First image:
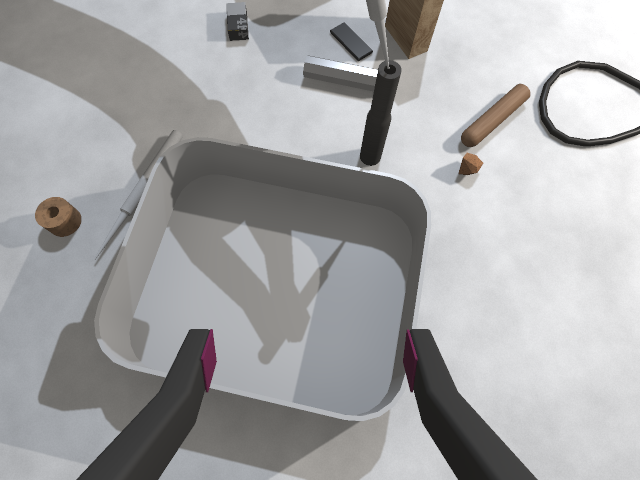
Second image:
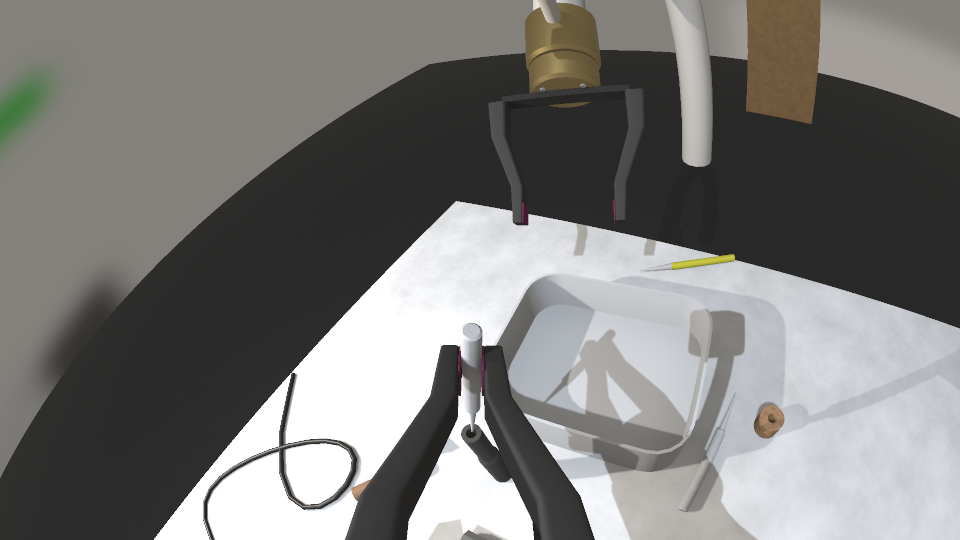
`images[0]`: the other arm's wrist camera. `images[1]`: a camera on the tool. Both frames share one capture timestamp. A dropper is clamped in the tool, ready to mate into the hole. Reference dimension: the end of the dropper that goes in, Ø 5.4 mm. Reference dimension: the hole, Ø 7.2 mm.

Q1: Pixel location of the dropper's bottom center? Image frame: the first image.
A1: x=388, y=68
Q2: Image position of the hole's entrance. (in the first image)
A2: x=389, y=69
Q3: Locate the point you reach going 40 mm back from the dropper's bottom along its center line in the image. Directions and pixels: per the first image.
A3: x=378, y=13
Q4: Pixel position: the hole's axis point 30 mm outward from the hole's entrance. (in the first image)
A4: x=399, y=28
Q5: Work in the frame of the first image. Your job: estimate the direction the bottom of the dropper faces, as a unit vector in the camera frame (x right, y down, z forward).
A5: [0.26, 0.32, 0.91]
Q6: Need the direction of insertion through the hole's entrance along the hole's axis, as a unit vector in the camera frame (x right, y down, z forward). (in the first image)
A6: [-0.01, 0.35, 0.94]
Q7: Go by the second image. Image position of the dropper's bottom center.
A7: x=472, y=430
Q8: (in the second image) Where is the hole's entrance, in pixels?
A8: x=471, y=433
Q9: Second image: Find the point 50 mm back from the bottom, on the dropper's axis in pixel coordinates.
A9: x=472, y=398
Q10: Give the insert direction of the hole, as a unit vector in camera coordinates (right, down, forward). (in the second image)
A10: [0.26, 0.70, 0.66]
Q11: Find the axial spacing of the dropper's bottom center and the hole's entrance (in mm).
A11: 2.0 mm
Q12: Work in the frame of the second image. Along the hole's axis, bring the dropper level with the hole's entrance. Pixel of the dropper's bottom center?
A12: x=473, y=432
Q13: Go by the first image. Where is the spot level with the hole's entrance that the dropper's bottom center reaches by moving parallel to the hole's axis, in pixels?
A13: x=387, y=70
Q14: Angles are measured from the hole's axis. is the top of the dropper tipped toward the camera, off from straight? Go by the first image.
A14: yes
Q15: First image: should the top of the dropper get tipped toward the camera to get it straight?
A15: no
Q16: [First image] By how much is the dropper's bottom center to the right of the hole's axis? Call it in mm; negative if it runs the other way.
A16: -1.0
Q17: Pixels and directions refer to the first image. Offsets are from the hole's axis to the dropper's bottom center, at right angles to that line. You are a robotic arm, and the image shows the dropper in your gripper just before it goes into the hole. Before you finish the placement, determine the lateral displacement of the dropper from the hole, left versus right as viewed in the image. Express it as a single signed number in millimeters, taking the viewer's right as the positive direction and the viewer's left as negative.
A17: -1.0 mm
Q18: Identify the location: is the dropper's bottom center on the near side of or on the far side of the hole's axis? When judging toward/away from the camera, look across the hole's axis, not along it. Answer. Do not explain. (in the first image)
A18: near side
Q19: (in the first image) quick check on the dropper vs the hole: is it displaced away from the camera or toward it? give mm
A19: toward the camera, 1.2 mm
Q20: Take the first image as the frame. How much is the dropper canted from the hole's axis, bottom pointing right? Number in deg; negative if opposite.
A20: 15.4
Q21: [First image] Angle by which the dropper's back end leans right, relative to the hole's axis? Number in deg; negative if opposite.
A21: -15.4
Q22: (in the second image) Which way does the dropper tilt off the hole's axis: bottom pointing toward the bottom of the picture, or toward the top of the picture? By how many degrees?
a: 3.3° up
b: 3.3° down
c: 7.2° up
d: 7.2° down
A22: a
